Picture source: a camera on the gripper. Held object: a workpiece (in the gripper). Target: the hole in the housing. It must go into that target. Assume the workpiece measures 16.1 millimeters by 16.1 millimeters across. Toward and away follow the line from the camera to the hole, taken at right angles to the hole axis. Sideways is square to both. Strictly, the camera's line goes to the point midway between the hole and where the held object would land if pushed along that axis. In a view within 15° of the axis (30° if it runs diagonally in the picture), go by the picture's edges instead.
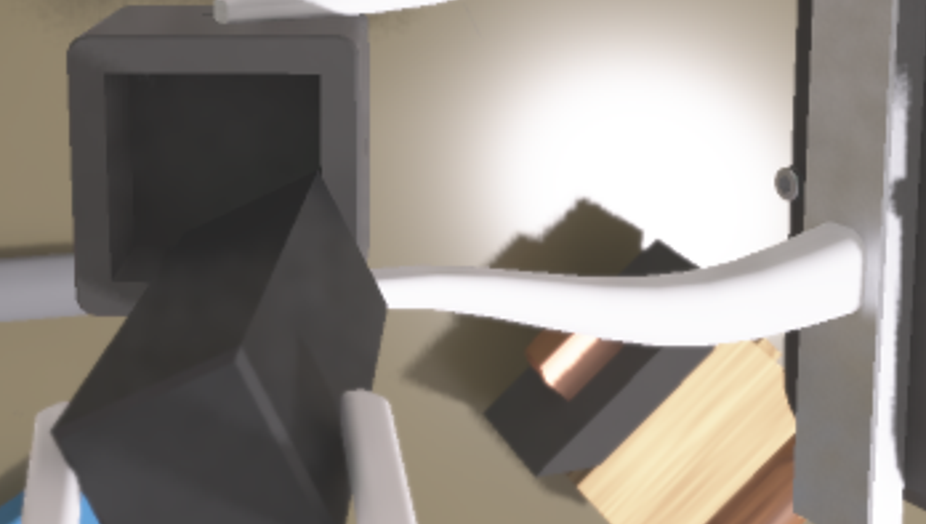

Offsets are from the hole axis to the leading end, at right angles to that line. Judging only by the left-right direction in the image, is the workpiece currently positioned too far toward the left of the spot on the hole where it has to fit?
No

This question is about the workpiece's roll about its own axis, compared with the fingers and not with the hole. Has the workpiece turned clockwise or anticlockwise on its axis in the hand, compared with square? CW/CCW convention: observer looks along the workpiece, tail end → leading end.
Anticlockwise

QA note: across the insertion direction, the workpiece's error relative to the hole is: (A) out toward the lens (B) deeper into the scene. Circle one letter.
B

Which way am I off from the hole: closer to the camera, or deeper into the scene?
Deeper into the scene.

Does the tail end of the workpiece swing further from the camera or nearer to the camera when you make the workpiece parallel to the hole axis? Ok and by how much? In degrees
Nearer, 1°

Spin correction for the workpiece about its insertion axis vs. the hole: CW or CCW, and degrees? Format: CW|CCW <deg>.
CW 27

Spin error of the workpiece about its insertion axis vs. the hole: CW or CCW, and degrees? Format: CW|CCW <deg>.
CCW 27

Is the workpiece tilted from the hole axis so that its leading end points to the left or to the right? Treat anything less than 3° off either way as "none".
none

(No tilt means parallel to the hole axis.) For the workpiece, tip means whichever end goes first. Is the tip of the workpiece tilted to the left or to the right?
The tip is tilted to the right.
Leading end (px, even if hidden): (286, 266)
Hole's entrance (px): (213, 180)
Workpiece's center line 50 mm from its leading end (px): (204, 462)
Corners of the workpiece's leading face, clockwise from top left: (194, 234), (316, 177), (379, 299), (257, 354)
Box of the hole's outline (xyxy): [103, 73, 322, 286]
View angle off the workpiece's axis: 19°
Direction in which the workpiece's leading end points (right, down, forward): [0.18, -0.17, 0.97]
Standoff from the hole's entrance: 0.4 mm
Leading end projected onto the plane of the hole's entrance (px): (286, 265)
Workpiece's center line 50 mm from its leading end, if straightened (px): (224, 462)
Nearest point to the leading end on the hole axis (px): (212, 181)
